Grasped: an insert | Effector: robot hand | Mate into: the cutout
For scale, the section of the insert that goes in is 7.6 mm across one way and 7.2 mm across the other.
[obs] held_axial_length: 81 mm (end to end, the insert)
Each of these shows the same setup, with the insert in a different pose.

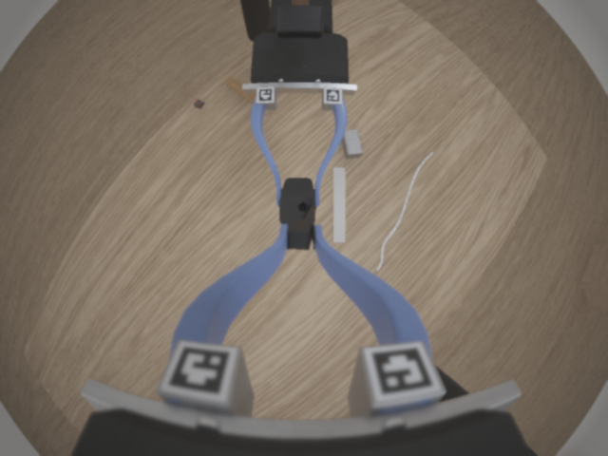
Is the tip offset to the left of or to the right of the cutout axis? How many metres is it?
0.0077 m right
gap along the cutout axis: 0.0024 m

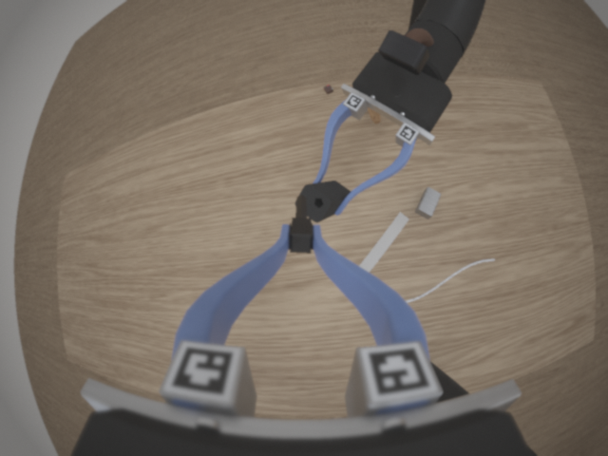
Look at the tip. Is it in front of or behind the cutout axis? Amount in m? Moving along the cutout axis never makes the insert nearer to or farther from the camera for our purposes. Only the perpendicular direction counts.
0.0031 m behind
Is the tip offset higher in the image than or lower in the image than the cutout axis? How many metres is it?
0.0073 m higher
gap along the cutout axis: 0.0228 m

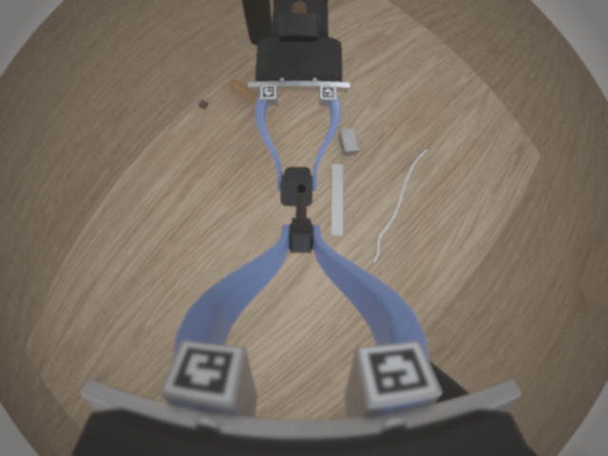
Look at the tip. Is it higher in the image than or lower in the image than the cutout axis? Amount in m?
0.0000 m
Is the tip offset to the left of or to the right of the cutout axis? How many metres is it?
0.0000 m
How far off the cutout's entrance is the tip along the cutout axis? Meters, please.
Can't tell exactly when looking along the axis: about 0.0240 to 0.0490 m. A side view would help.

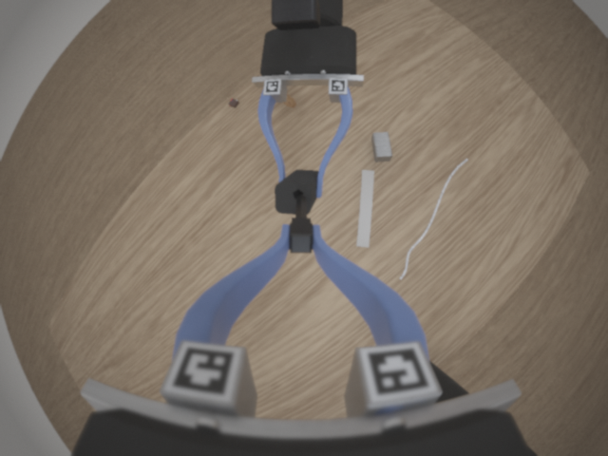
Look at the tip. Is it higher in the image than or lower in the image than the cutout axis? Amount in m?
0.0030 m lower
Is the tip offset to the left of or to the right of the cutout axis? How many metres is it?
0.0028 m right
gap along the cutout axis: 0.0008 m

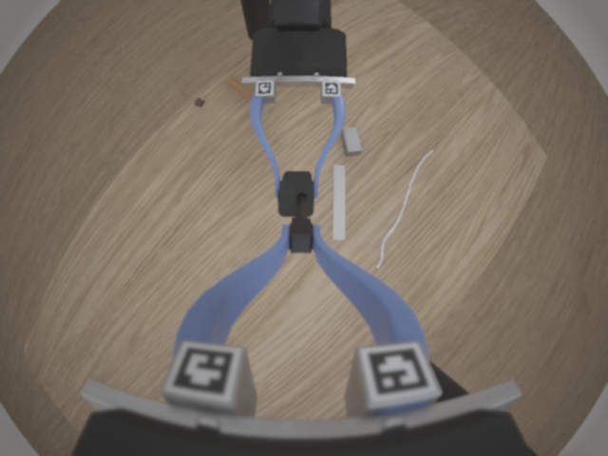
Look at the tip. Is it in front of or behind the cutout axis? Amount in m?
0.0001 m in front
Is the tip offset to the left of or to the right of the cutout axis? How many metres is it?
0.0001 m left
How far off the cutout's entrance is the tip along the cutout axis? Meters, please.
Can't tell exactly from this far: about 0.0000 to 0.0190 m. A closer look would help.

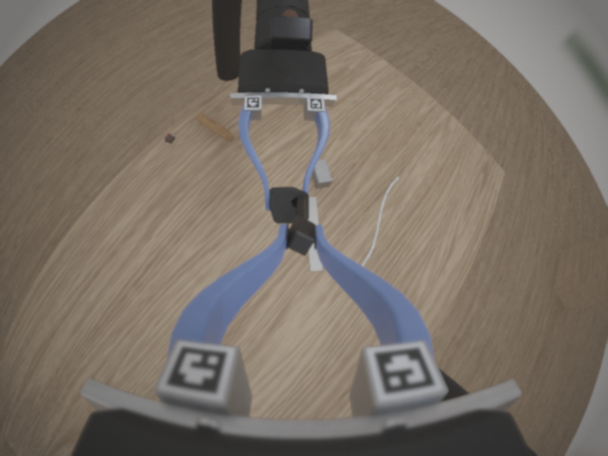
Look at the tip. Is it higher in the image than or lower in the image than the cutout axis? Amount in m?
0.0030 m higher
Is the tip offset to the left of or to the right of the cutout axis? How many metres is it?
0.0037 m right
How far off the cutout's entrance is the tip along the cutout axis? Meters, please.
Can't tell exactly when looking along the axis: about 0.0000 to 0.0160 m. A side view would help.

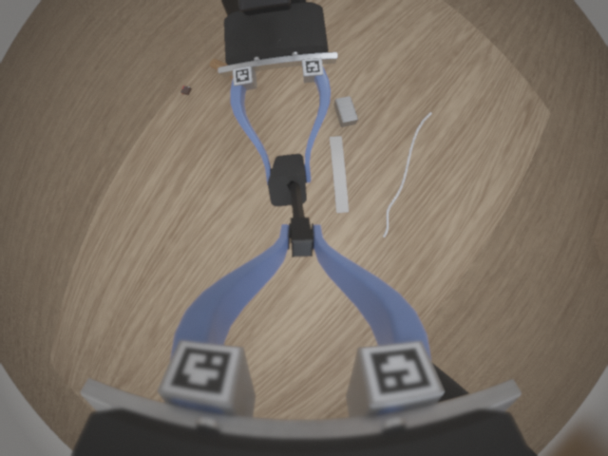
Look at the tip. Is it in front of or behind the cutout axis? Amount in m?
0.0007 m in front
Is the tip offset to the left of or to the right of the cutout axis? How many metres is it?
0.0019 m right
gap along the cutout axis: 0.0020 m

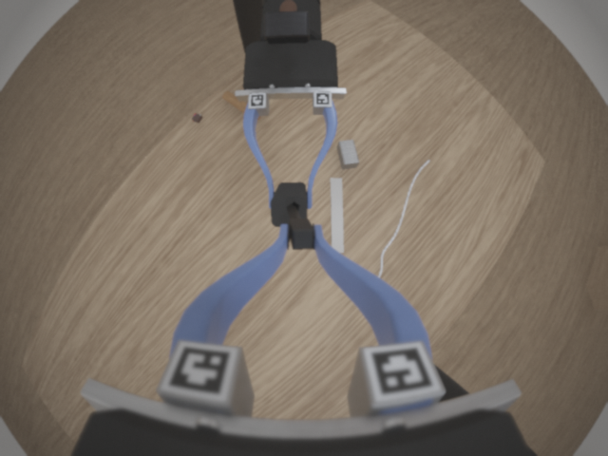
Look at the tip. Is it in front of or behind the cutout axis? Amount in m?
0.0006 m behind
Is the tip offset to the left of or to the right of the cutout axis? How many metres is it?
0.0026 m left
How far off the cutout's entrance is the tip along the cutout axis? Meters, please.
Can't tell exactly from this far: about 0.0000 to 0.0170 m. A closer look would help.
